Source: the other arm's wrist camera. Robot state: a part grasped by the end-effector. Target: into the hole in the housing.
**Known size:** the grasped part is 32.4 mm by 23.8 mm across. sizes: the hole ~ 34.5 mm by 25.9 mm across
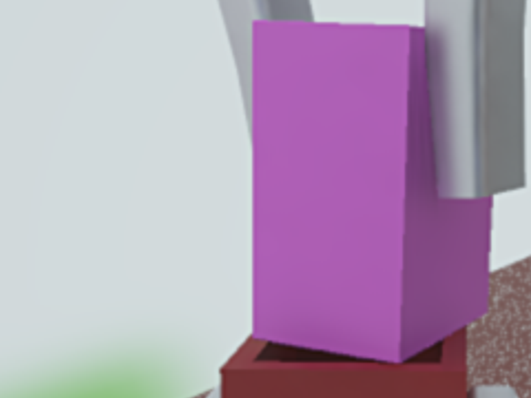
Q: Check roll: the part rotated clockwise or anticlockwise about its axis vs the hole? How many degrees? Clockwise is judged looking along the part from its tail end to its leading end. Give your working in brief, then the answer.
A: Across its leading end, its midline runs from (312, 315) to (447, 336)
Matched to the hole, that would run from (301, 322) to (454, 328)
So it's rolled about 23° clockwise
So: Clockwise, 23°

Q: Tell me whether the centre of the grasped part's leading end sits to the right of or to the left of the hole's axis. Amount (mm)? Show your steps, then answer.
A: Leading end at (378, 325), hole at (360, 332)
Gap along the axis ≈ 0.8 mm
Pushed straight in, it lands at (378, 330)
Its miss has a component of 17.7 px to the right
Scale that way ≈ 6.47 px/mm
Offset = 17.7 / 6.47 = 2.7 mm
So: Right, 2.7 mm

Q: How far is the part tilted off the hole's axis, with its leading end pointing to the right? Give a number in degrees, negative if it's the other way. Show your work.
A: Leading end at (378, 325)
30 mm back along its center line: (383, 132)
If it were straight, that would be at (377, 131)
The difference has a component of 5.7 px to the right
At about 6.7 px/mm, that's 5.7 / 6.7 = 0.9 mm
Its tail end leans asin(0.9 / 30) = 2° that way, so its leading end points to the left
So: -2

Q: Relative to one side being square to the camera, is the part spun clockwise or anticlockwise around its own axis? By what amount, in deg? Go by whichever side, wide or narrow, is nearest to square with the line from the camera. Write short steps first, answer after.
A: Across its leading end, its midline runs from (312, 315) to (447, 336)
Square to the camera, that would run from (300, 324) to (454, 327)
So it's rolled about 28° clockwise
So: Clockwise, 28°

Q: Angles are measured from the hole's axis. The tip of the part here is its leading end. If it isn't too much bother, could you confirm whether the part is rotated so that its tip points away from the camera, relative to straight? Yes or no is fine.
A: Yes

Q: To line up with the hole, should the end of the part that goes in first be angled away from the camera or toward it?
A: toward

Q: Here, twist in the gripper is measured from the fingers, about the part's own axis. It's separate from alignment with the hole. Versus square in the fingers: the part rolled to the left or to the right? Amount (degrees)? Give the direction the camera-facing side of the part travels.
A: Right, 16°
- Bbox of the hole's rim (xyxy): [252, 306, 446, 363]
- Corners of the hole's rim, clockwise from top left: (295, 306), (446, 308), (441, 363), (252, 361)
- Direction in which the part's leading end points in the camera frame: [-0.05, 0.98, 0.21]
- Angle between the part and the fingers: 8°
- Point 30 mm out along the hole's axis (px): (358, 136)
